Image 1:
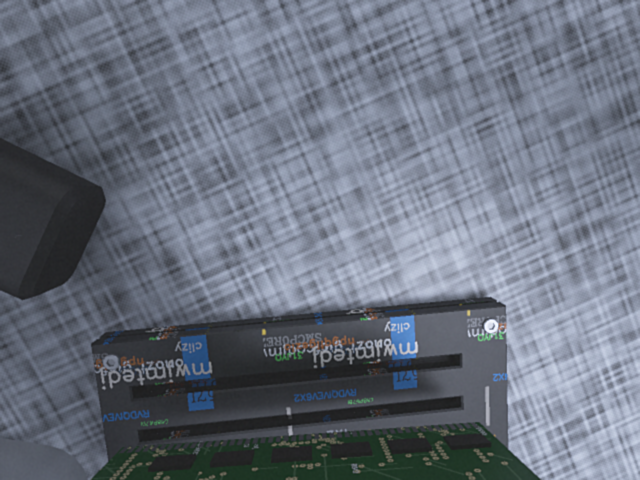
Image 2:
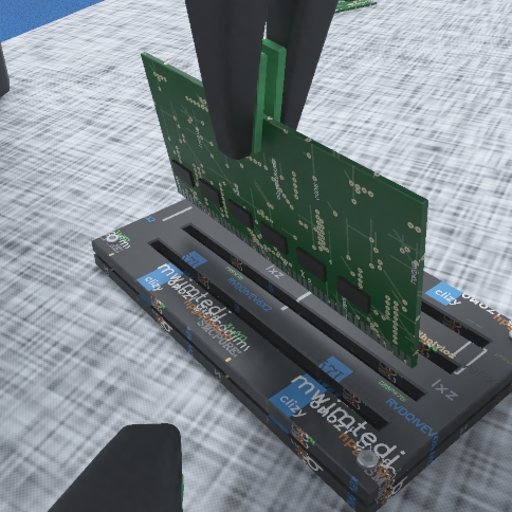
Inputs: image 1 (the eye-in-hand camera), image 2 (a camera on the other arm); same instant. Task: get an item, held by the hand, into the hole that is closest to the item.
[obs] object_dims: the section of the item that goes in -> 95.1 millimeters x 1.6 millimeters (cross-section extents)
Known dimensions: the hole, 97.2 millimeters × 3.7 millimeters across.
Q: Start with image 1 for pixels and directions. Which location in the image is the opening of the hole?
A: [303, 419]
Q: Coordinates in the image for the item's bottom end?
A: [303, 437]
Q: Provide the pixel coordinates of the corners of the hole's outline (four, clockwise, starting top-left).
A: [138, 431], [460, 397], [460, 408], [140, 442]
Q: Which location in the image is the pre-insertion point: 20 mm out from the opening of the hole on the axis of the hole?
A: [306, 462]
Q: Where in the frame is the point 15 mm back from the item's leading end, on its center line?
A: [302, 463]
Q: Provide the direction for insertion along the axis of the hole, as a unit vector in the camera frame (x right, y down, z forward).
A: [-0.07, -0.12, 0.99]
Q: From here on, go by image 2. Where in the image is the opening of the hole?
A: [282, 295]
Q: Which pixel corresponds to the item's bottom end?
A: [276, 264]
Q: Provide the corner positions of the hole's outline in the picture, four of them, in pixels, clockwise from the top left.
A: [182, 228], [191, 224], [423, 390], [414, 398]
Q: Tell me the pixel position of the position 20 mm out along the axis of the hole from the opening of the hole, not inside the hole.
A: [283, 240]
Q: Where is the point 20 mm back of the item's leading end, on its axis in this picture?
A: [268, 211]
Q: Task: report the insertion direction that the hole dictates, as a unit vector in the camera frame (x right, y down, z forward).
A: [0.06, 0.82, 0.57]
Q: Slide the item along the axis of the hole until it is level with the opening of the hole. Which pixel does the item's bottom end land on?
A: [276, 300]
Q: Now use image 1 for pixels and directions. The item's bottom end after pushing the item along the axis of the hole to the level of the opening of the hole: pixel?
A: [301, 410]
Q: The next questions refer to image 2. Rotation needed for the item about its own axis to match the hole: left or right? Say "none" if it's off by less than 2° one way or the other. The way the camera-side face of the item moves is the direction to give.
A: none
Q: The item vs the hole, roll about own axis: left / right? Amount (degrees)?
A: 1.3° left
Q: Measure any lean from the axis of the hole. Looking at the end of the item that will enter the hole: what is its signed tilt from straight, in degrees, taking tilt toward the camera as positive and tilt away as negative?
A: -8.5°
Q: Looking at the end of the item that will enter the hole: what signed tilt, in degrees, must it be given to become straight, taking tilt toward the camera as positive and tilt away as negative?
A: 8.5°
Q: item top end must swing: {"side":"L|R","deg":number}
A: {"side":"R","deg":6.4}
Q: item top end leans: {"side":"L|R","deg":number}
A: {"side":"L","deg":6.4}
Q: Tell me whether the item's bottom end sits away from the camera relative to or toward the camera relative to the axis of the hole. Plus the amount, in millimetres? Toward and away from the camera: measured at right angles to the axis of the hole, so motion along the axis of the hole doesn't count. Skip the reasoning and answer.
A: 2 mm toward
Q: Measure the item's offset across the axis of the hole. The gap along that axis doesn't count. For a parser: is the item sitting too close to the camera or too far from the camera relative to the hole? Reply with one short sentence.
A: It is too close to the camera.
